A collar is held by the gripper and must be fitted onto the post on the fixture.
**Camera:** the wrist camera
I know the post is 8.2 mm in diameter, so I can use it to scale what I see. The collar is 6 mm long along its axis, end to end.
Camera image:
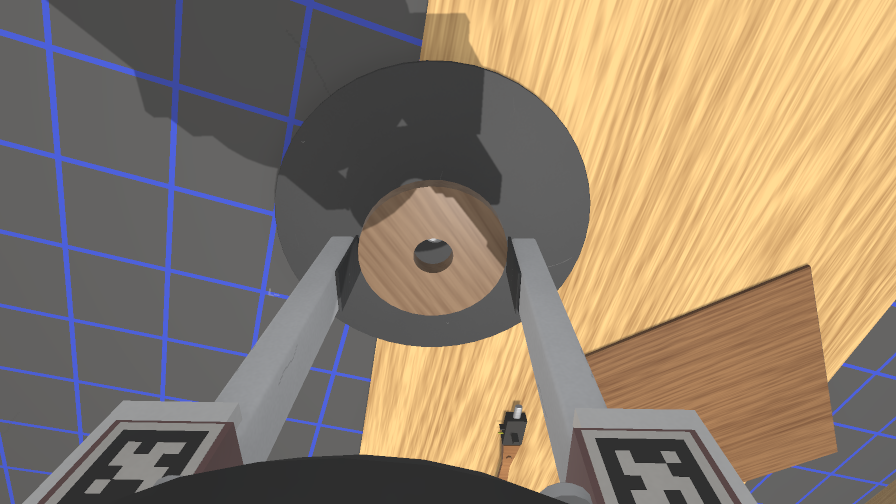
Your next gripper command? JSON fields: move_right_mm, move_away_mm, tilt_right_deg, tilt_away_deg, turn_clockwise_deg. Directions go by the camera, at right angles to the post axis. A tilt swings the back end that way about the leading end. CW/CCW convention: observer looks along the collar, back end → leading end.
{"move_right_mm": 0.9, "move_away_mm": -0.4, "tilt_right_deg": 0, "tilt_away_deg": 0, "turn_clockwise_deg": 0}

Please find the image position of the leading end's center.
[433, 247]

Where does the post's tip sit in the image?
[435, 233]

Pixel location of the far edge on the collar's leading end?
[435, 305]

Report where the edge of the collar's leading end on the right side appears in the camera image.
[504, 244]

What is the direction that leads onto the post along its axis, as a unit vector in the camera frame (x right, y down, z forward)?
[-0.04, -0.49, 0.87]

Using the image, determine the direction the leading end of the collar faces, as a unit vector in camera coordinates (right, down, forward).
[-0.05, -0.50, 0.87]

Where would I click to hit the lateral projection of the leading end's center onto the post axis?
[435, 246]

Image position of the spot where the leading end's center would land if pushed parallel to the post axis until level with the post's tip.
[432, 234]

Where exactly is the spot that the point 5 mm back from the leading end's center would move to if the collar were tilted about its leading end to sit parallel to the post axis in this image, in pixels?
[433, 255]
